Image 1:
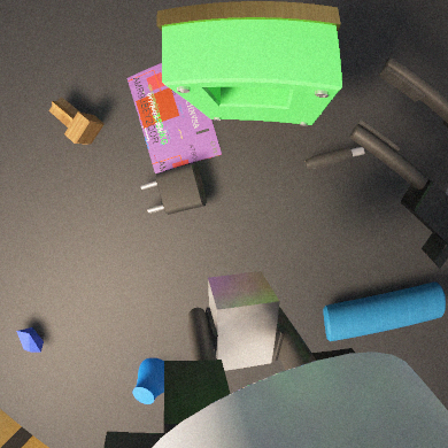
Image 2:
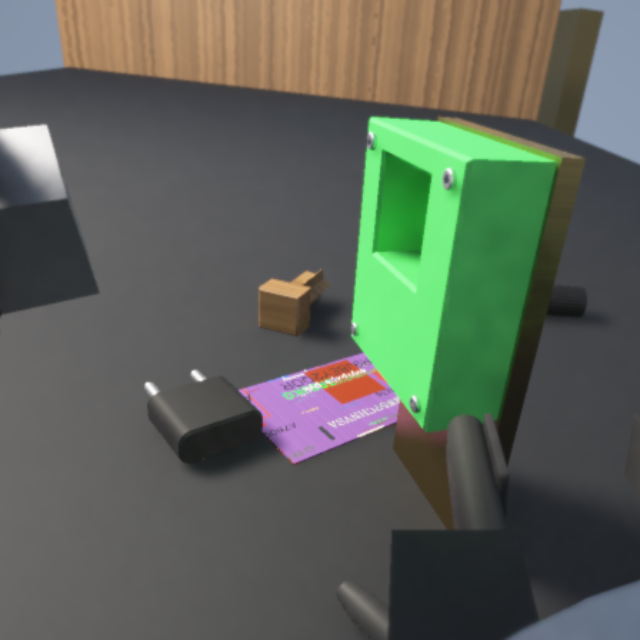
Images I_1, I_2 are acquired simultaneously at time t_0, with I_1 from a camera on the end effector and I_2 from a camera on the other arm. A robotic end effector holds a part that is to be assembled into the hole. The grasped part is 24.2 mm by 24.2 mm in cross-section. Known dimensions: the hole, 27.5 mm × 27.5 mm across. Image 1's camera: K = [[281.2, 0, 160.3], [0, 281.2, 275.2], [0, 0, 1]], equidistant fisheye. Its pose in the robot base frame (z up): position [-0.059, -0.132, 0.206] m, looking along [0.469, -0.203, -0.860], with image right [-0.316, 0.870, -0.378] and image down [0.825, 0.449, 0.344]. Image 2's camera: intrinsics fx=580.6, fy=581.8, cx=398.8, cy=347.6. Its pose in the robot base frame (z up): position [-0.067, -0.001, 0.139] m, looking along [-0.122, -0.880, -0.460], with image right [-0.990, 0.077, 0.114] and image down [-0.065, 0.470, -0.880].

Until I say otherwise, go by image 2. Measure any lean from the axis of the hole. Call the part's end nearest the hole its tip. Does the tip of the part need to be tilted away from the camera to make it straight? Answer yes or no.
no
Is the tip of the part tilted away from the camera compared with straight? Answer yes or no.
yes
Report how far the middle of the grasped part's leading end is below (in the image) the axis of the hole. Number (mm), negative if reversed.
-2.0
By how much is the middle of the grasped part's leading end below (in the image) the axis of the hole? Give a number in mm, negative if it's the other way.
-2.0
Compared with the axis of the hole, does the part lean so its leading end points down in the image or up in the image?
Up
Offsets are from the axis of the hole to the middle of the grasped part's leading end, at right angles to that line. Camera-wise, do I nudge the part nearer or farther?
farther
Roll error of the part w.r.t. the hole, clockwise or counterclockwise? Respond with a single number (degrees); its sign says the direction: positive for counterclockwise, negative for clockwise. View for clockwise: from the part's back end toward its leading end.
-22
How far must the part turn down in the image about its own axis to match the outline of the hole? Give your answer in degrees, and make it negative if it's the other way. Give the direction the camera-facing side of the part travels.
-22
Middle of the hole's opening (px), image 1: (250, 98)
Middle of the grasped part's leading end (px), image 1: (241, 288)
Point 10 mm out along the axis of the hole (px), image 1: (250, 123)
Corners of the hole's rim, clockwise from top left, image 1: (205, 88), (290, 90), (286, 108), (220, 105)
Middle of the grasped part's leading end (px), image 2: (73, 211)
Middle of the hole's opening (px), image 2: (398, 218)
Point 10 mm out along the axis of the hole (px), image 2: (362, 219)
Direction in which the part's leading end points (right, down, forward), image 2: [0.87, -0.27, 0.40]
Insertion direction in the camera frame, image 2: [0.90, -0.10, 0.41]
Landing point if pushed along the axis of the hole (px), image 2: (400, 210)
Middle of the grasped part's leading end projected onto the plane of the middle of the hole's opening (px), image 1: (251, 96)
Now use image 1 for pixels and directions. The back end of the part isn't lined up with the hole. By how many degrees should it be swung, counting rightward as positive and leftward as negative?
-5°
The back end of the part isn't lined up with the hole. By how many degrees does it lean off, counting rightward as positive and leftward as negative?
+5°
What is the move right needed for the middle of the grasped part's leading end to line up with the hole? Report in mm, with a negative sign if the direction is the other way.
-0.4
